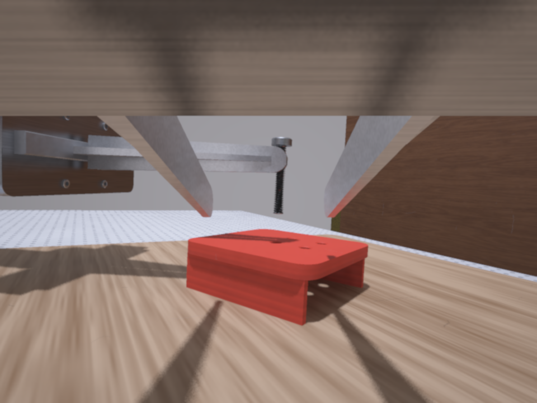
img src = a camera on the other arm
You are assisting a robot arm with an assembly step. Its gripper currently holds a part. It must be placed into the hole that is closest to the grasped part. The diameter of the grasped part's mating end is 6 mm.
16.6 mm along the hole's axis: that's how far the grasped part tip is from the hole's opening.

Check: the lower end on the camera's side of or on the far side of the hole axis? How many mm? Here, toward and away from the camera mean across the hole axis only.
Can't tell exactly from this view: probably between 14.0 mm to the camera's side and 0.0 mm. I'd look again from closer, or from another side.
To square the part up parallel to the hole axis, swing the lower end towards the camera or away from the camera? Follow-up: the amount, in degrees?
0°
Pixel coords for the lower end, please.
x=278, y=213
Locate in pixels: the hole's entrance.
x=275, y=242
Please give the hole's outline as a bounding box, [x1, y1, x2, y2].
[269, 241, 281, 243]
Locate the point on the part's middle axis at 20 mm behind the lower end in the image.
x=279, y=177
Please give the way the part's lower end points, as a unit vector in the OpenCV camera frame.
[-0.05, 1.00, 0.05]
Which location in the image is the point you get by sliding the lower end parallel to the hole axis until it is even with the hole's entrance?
x=276, y=243
